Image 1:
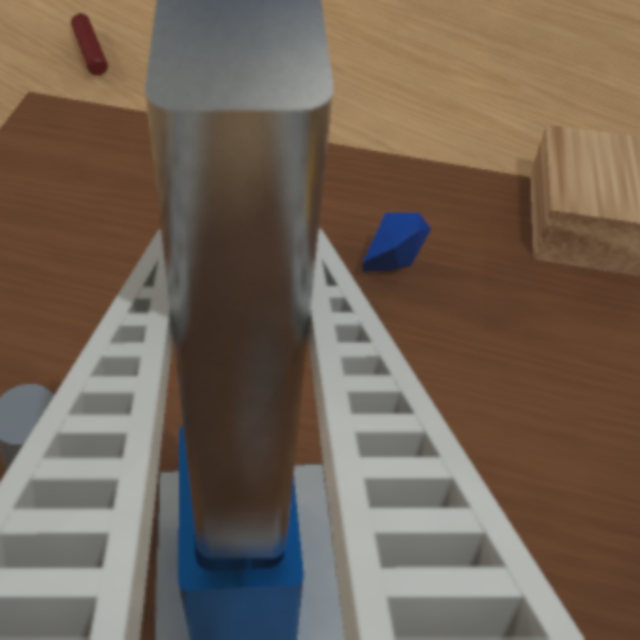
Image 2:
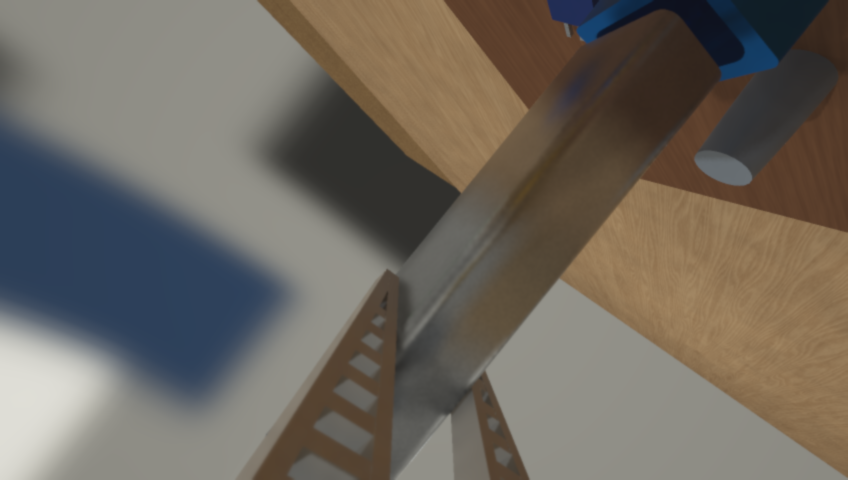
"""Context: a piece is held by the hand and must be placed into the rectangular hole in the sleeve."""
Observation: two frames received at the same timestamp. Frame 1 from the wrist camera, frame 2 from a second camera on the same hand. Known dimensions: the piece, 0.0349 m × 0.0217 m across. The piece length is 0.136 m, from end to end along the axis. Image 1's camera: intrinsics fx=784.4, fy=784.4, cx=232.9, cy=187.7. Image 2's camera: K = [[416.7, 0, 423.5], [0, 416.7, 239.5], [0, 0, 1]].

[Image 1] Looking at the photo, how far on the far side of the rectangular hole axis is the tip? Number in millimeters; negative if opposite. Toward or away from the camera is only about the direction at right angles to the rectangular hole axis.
0.0
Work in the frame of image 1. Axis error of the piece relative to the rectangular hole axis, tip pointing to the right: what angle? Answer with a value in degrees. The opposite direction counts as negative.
-1
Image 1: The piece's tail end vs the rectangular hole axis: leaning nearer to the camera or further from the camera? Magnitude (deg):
Nearer, 1 deg
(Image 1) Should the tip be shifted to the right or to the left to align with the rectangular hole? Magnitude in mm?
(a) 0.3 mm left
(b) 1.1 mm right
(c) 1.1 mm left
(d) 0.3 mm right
c
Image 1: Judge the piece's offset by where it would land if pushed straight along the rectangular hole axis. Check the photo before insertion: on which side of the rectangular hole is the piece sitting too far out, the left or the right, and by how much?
The right, 1.1 mm
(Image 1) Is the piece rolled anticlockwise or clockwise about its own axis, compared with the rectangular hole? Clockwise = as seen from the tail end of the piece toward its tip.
Clockwise
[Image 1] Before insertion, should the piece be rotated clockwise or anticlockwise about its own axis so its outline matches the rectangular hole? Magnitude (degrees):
Anticlockwise, 2 deg
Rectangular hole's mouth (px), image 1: [237, 497]
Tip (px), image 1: [241, 485]
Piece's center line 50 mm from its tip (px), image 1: [240, 380]
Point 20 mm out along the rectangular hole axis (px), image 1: [235, 461]
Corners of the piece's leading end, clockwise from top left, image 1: [200, 421], [281, 421], [287, 558], [195, 558]
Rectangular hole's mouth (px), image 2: [660, 44]
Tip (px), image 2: [640, 63]
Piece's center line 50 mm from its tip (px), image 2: [513, 220]
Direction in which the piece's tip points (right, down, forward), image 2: [0.63, -0.78, 0.00]
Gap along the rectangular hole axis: 6.8 mm
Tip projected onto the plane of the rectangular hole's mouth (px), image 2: [657, 41]
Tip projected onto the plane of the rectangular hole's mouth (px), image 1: [241, 497]
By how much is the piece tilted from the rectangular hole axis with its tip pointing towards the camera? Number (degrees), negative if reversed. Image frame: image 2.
-1
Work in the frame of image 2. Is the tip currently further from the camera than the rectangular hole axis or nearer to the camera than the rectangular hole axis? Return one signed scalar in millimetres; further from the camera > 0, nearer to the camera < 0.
-0.4
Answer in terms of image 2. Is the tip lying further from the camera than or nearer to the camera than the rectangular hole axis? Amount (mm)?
Nearer, 0.4 mm
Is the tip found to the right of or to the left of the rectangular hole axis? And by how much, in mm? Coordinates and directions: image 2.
Left, 1.0 mm
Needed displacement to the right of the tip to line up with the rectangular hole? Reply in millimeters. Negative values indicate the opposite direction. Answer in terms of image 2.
1.0
